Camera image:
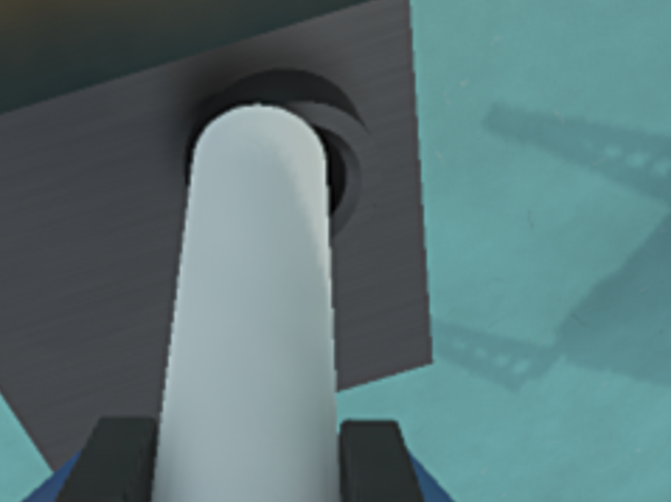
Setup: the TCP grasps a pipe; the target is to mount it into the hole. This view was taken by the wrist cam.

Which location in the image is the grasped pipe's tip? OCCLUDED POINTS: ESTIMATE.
(259, 168)
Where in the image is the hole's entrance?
(289, 195)
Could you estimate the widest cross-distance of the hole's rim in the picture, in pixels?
127
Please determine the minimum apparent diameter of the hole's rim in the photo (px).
106
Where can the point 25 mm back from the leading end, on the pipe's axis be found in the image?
(255, 279)
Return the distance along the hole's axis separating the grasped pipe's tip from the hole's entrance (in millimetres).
2.3
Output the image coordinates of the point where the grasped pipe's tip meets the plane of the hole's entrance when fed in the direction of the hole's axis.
(256, 160)
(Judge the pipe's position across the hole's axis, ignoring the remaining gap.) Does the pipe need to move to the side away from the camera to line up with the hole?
Yes
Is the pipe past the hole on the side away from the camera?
No
